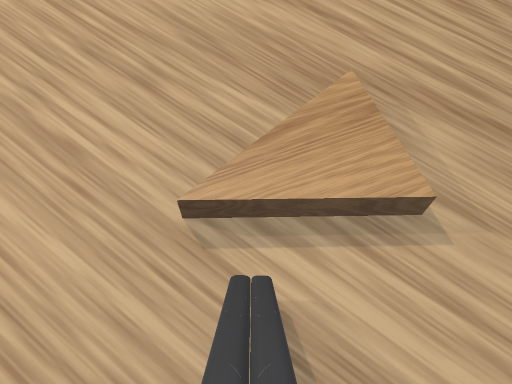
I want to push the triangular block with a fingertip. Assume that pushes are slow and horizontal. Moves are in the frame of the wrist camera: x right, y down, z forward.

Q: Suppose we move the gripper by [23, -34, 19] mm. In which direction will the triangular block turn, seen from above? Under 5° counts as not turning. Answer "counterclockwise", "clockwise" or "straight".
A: straight

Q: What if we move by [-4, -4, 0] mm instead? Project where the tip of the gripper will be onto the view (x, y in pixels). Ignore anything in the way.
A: [237, 275]
